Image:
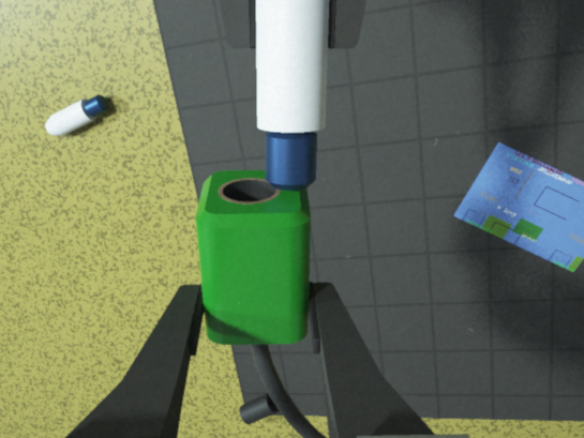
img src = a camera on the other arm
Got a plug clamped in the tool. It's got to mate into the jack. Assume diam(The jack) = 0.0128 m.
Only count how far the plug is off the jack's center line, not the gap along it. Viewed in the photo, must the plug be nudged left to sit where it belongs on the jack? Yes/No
Yes
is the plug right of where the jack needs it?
yes
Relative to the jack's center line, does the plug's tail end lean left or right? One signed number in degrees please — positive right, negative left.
1
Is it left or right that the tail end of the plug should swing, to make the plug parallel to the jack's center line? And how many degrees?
Left, 1°
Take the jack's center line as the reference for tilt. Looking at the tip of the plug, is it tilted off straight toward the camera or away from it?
Toward
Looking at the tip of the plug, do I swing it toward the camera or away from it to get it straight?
Away
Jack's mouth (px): (249, 190)
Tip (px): (290, 185)
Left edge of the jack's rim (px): (222, 190)
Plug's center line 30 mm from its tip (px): (292, 52)
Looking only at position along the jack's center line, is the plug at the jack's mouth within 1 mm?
Yes
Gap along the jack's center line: 0.8 mm
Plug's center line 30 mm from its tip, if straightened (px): (291, 55)
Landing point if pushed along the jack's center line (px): (290, 189)
